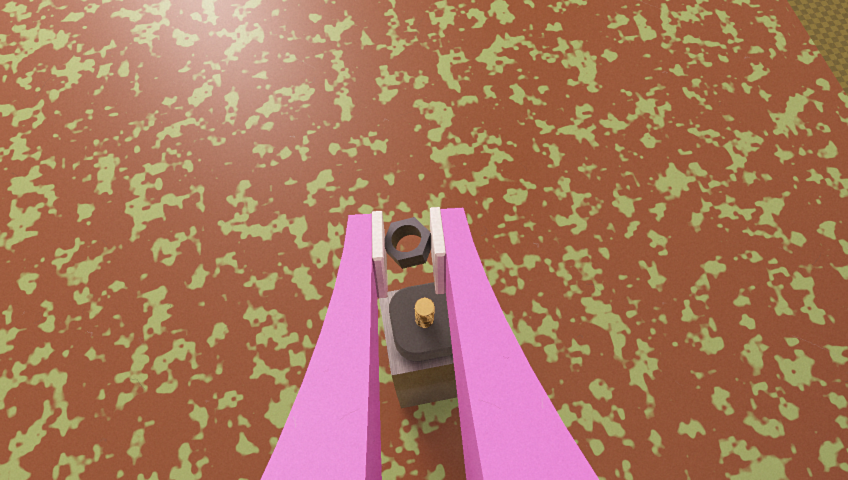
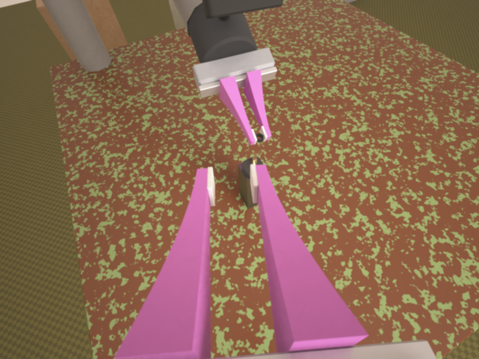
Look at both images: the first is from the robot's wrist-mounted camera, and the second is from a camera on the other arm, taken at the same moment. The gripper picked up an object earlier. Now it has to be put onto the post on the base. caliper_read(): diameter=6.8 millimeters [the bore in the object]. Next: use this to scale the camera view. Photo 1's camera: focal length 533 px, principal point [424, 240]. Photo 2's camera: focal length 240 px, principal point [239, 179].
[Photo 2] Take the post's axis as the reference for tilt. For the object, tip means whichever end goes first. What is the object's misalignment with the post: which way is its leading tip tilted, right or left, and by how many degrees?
Left, 9 degrees
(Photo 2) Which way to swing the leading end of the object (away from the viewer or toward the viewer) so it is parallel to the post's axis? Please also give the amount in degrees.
Away, 4 degrees
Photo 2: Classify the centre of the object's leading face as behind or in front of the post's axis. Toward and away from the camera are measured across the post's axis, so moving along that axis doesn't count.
Behind
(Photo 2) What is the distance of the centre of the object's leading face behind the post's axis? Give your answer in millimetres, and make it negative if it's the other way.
1.2
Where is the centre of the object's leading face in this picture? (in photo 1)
[410, 248]
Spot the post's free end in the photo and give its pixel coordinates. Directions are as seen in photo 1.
[424, 306]
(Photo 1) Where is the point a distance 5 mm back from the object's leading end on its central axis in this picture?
[406, 238]
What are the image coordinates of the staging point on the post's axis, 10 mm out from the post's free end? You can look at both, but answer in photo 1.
[424, 294]
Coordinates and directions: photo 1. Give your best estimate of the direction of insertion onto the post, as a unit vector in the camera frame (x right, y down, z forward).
[0.00, 0.45, 0.89]
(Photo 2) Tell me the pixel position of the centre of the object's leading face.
[258, 139]
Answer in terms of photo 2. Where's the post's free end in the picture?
[254, 158]
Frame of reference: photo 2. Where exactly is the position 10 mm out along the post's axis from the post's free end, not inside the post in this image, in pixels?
[255, 154]
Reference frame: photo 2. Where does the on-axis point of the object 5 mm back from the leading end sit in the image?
[259, 136]
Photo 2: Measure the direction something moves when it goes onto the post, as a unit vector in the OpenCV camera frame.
[0.01, 0.48, 0.88]
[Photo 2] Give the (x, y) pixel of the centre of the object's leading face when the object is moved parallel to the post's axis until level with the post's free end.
[257, 157]
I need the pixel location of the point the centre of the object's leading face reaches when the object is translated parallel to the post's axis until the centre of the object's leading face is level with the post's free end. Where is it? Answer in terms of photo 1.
[414, 306]
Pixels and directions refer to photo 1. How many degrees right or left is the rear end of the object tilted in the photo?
9° left.
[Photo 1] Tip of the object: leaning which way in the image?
Right
